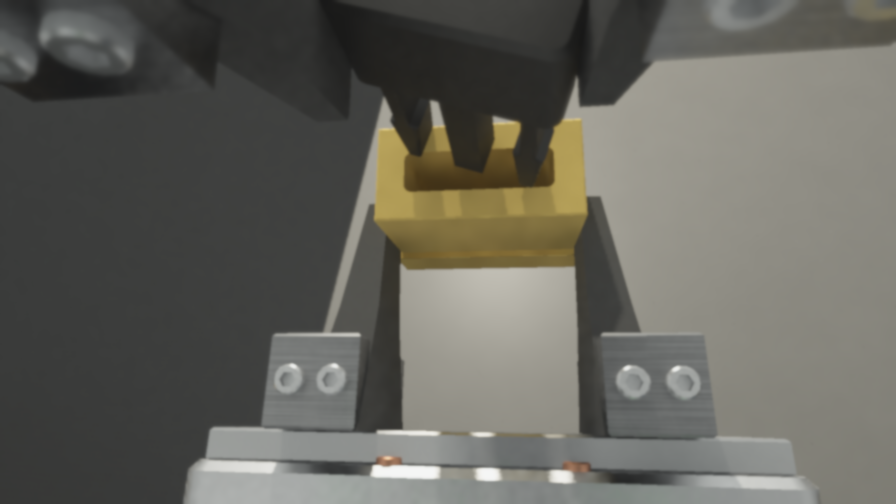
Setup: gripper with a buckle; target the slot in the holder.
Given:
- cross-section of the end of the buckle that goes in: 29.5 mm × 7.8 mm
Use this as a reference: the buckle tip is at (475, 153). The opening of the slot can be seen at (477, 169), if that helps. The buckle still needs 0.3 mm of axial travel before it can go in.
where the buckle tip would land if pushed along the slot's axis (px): (475, 154)
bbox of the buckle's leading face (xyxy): [408, 121, 544, 188]
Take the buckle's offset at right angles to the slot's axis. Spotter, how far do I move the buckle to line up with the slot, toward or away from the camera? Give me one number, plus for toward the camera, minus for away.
+3.3 mm
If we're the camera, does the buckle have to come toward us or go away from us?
toward us
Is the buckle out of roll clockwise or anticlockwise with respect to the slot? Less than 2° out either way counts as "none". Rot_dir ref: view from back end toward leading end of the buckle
clockwise
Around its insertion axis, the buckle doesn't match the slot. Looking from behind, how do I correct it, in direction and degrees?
Counter-clockwise by 19°
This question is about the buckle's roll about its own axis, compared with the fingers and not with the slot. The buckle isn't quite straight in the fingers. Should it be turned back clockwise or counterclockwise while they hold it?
It should be turned back counterclockwise, 19 degrees.
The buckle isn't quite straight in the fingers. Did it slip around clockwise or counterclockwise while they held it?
It slipped around clockwise, 19 degrees.
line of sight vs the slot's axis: 23°
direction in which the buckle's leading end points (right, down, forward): [0.12, 0.27, 0.96]
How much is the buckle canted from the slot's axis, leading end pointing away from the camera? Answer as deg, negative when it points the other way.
-1
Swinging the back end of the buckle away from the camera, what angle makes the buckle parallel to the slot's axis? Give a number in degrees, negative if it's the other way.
-1
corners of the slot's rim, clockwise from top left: (404, 152), (553, 146), (555, 186), (403, 192)
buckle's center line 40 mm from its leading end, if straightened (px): (451, 25)
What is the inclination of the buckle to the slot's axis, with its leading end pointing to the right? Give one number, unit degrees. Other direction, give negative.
0
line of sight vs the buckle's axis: 26°
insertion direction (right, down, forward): [0.13, 0.24, 0.96]
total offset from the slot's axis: 0.33 cm
